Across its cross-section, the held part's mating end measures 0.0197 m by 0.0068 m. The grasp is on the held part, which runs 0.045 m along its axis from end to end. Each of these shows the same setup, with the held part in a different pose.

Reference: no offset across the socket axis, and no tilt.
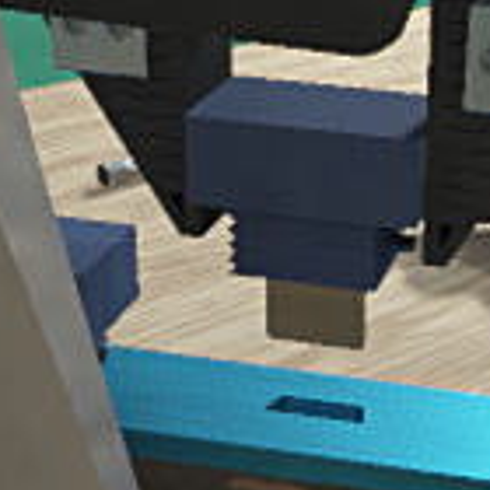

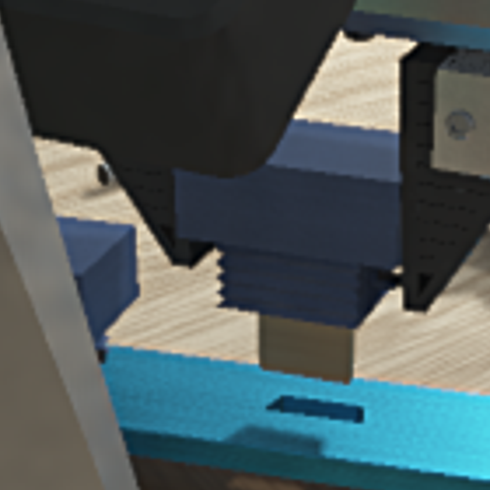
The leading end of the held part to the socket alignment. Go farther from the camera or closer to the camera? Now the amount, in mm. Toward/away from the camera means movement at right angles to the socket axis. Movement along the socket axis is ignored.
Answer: 0.6 mm farther
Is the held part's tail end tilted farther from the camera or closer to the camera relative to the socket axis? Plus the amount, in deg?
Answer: 0°
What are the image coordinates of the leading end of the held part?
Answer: (309, 370)
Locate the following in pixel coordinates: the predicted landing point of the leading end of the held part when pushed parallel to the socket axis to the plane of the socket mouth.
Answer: (309, 409)
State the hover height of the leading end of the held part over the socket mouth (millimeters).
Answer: 8.6

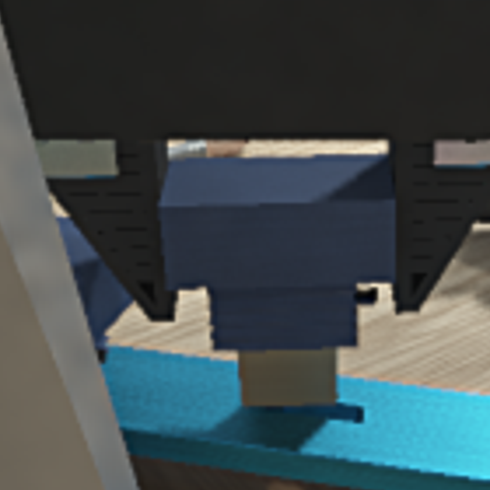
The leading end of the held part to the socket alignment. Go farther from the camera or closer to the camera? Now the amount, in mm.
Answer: 1.5 mm closer
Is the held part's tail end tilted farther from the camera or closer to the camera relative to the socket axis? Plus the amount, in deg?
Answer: 1° farther
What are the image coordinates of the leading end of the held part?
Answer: (289, 398)
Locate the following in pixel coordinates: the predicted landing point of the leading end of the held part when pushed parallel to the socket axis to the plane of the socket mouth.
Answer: (289, 404)
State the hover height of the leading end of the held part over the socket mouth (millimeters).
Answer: 1.4

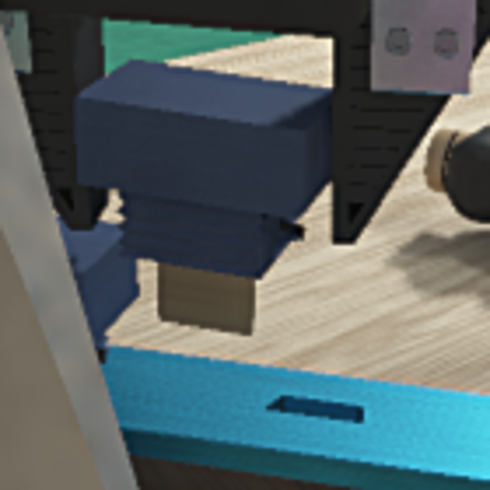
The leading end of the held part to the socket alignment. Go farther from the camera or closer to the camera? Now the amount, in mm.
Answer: 6.6 mm closer
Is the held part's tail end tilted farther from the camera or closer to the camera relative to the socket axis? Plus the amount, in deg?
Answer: 0°
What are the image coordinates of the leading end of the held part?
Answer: (209, 322)
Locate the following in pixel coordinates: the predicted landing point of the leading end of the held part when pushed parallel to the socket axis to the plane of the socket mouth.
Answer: (212, 393)
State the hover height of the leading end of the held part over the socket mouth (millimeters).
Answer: 15.5

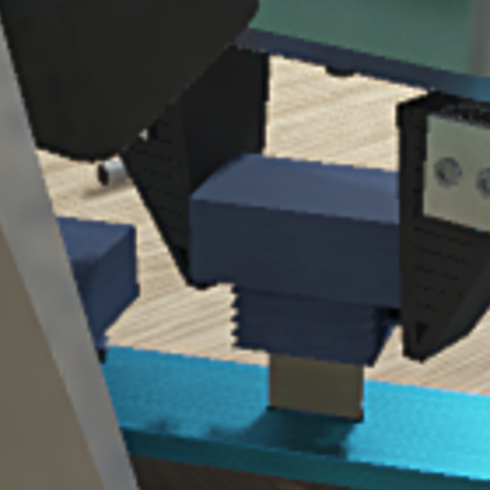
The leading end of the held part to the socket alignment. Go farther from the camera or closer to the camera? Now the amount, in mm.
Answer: 0.0 mm
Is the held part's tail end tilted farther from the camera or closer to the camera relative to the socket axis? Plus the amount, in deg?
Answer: 0°
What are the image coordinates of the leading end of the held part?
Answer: (318, 405)
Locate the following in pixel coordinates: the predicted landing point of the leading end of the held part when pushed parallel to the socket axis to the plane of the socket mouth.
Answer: (318, 408)
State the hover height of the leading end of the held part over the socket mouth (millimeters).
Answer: 0.7

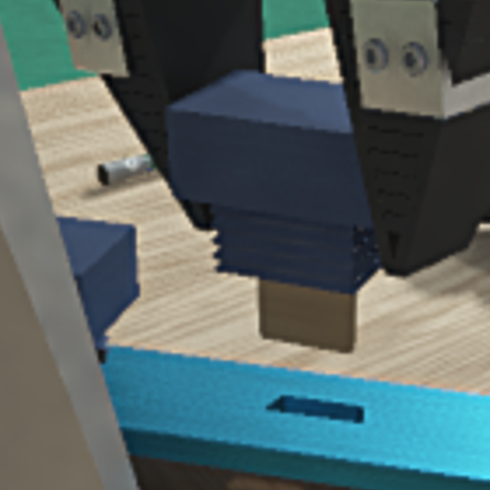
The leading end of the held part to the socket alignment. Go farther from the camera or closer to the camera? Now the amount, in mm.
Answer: 5.3 mm farther
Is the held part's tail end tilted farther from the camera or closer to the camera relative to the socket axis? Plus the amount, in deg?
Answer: 0°
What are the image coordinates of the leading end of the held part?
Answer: (311, 340)
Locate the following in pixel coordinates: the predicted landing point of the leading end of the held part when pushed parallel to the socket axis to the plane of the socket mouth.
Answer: (310, 420)
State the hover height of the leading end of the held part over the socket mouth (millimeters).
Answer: 17.3
